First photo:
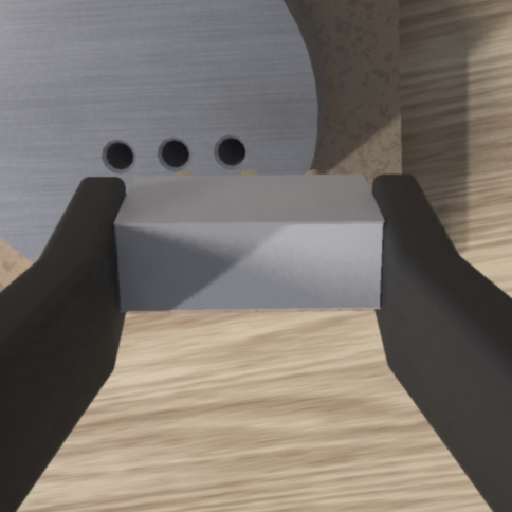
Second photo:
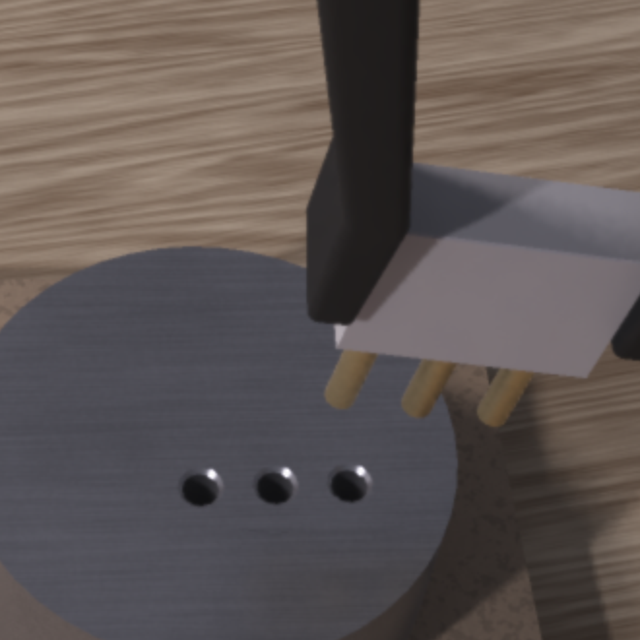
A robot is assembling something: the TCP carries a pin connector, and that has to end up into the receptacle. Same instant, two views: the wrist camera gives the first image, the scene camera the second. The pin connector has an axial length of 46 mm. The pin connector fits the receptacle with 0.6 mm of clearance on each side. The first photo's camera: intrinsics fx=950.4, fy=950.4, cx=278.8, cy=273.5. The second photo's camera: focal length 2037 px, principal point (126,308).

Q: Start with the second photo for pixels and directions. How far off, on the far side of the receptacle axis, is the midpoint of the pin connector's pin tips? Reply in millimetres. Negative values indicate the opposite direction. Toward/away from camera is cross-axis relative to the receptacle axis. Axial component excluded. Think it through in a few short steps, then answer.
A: The second photo: tip at (416,405), receptacle at (275,485)
The first photo: tip at (249,182), receptacle at (174,154)
Let g be the gap along the axis, d the offset away from the second photo's camera, and s the offset to the right in the second photo
s ≈ 18.2 mm
In the second photo it looks 16.1 mm out along the axis: 0.55 g + 0.84 d - 0.04 s = 16.1
In the first photo it looks -5.7 mm out along the axis: 0.31 g - 0.83 d - 0.46 s = -5.7
Solving: g = 22.6 mm, d = 5.2 mm
So: +5.2
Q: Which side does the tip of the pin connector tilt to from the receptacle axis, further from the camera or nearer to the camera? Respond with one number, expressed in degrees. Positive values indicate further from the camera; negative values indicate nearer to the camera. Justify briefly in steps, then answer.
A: Tip at (416,405)
30 mm back along its center line: (480,285)
If it were straight, that would be at (450,283)
The difference has a component of 6.2 px further from the camera
At about 5.5 px/mm, that's 6.2 / 5.5 = 1.1 mm
Its rear end leans asin(1.1 / 30) = 2° that way, so its tip points nearer to the camera
So: -2
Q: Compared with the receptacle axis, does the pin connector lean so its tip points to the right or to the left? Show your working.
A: Tip at (416,405)
30 mm back along its center line: (480,285)
If it were straight, that would be at (450,283)
The difference has a component of 29.9 px to the right
At about 7.23 px/mm, that's 29.9 / 7.23 = 4.1 mm
Its rear end leans asin(4.1 / 30) = 8° that way, so its tip points to the left
So: left
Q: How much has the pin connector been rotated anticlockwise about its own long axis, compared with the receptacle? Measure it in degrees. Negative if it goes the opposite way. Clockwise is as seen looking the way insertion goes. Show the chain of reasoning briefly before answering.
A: Across its tip, its midline runs from (325,394) to (505,415)
Matched to the receptacle, that would run from (326,399) to (504,410)
So it's rolled about 4° clockwise
So: -4
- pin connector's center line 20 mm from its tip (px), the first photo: (249,213)
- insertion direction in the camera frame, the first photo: [0.11, -0.35, 0.93]
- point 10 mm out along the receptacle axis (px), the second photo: (282,451)
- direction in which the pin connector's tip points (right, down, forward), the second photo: [-0.19, 0.60, 0.78]
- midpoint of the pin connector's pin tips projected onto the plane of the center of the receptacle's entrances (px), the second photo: (393,485)
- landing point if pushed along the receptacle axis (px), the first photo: (264,154)
